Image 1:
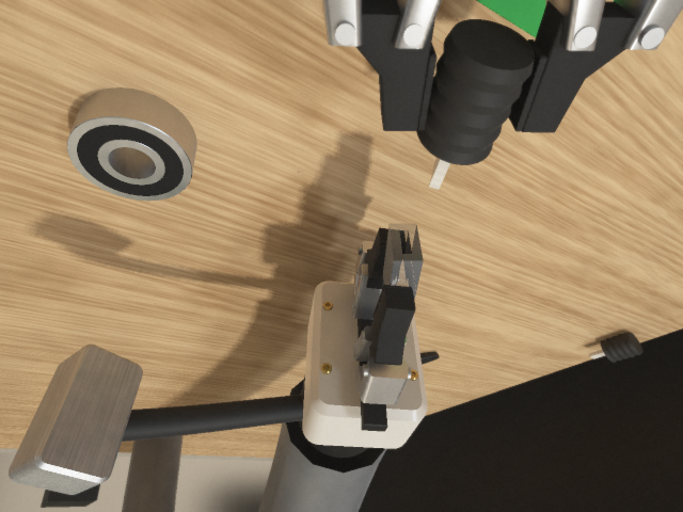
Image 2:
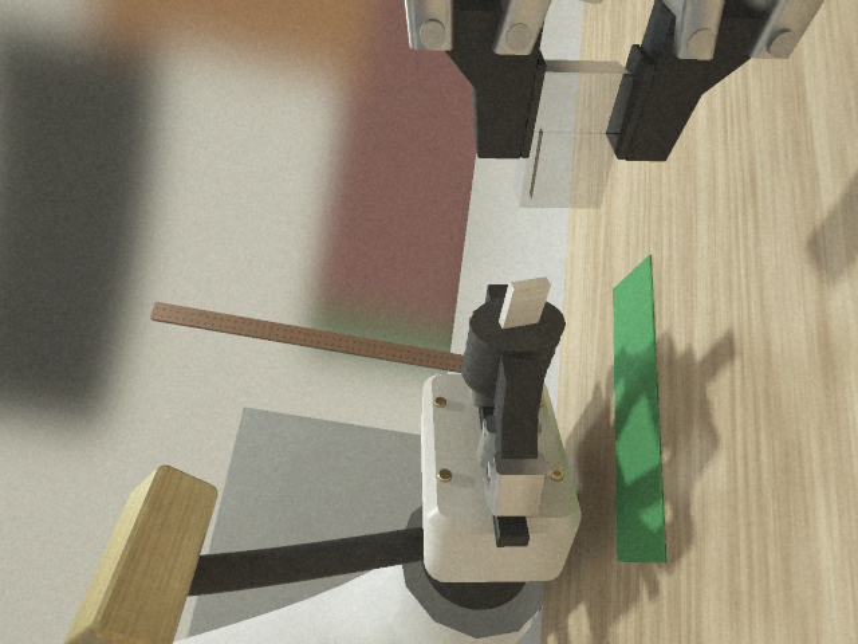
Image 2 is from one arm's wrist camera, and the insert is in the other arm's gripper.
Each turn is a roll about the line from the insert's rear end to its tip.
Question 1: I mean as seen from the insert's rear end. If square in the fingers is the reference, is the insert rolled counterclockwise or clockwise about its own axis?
clockwise
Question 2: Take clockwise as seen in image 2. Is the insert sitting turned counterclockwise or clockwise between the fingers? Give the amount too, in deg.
counterclockwise, 16°
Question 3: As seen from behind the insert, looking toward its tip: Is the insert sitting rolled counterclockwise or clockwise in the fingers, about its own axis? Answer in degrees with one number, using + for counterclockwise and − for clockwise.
-16
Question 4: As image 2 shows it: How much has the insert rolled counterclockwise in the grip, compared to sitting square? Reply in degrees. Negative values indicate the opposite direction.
+16
